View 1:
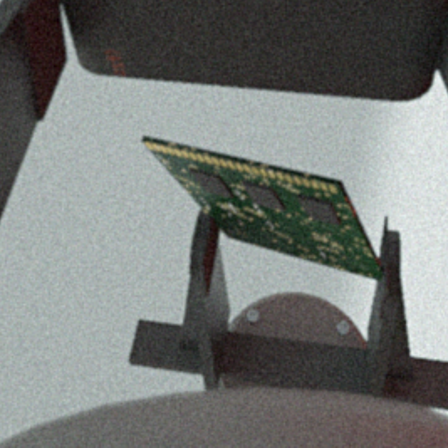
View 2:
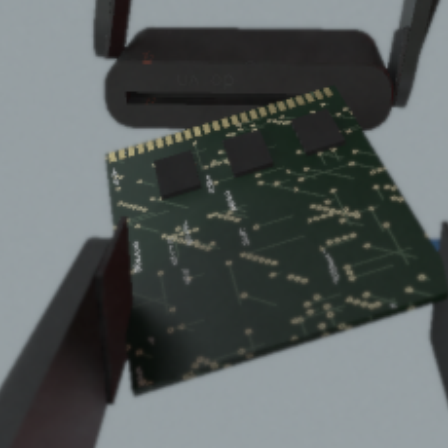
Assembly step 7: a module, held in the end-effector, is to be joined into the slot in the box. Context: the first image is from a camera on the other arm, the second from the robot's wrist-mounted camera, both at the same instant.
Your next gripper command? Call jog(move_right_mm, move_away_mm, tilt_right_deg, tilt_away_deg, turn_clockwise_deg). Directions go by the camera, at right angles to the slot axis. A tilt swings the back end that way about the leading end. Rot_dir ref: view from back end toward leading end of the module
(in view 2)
jog(1.2, 3.9, -15, -8, 14)
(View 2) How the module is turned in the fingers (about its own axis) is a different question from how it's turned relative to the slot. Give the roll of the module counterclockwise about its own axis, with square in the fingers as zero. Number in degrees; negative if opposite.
+13
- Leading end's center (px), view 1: (234,158)
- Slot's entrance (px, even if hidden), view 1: (231,53)
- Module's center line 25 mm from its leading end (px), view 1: (265,202)
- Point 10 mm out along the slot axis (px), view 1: (234,86)
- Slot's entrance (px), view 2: (231,99)
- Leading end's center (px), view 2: (221,122)
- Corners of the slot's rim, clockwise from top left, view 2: (125,91), (336,94), (336,106), (126,103)
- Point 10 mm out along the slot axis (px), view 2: (228,111)
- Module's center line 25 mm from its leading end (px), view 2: (243,187)
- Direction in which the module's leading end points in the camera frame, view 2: [-0.21, -0.58, 0.79]
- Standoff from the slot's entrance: 30 mm
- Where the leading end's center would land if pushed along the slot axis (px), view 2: (229,82)
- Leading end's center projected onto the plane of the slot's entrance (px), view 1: (226,68)
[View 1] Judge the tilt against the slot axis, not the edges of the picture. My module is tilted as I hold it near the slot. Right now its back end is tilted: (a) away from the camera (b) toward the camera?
a
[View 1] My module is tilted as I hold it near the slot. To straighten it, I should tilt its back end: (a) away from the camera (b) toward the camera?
b
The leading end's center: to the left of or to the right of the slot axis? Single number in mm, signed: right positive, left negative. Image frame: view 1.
-1
